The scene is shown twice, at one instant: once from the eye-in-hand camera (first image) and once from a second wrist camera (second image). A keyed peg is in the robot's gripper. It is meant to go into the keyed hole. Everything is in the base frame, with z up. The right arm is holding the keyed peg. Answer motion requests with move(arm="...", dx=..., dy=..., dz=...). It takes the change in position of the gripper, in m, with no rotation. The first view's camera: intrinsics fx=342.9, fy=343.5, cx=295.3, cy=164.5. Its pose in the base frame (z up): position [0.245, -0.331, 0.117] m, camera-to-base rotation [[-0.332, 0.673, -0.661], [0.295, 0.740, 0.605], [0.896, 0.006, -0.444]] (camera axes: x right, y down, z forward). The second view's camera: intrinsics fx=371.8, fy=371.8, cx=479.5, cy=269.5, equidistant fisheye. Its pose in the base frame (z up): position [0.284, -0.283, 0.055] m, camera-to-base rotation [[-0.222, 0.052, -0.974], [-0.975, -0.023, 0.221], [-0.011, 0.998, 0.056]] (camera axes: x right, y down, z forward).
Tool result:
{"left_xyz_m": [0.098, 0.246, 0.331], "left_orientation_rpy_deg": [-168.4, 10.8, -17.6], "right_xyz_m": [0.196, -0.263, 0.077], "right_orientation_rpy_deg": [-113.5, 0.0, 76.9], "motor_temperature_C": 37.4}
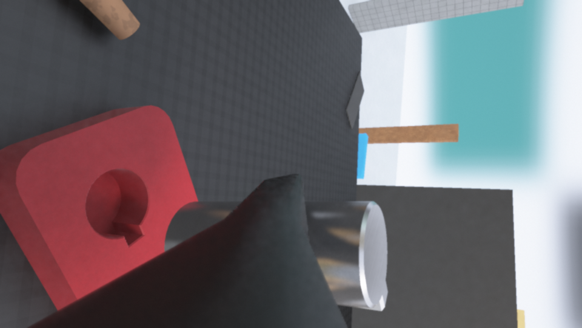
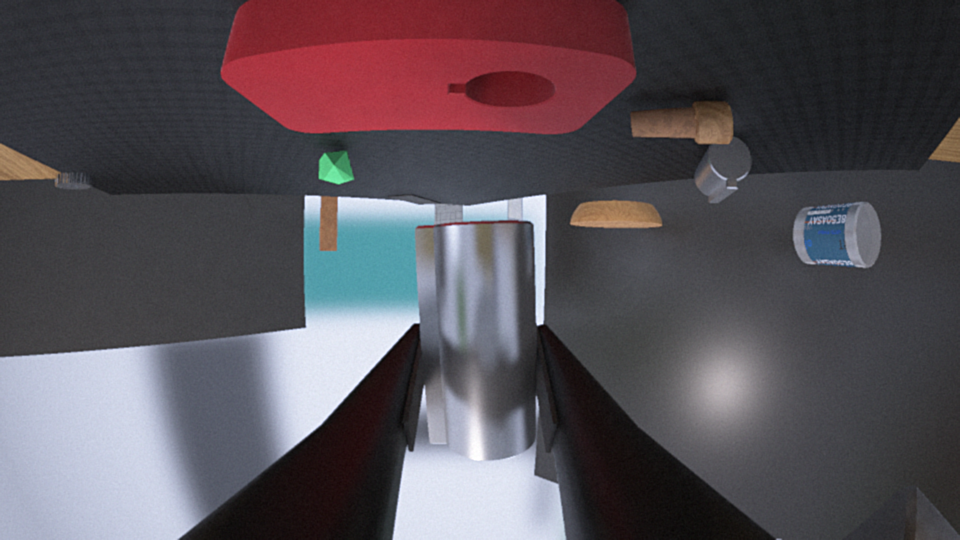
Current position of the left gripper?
[0.098, 0.246, 0.331]
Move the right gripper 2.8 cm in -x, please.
move(arm="right", dx=-0.028, dy=0.000, dz=0.000)
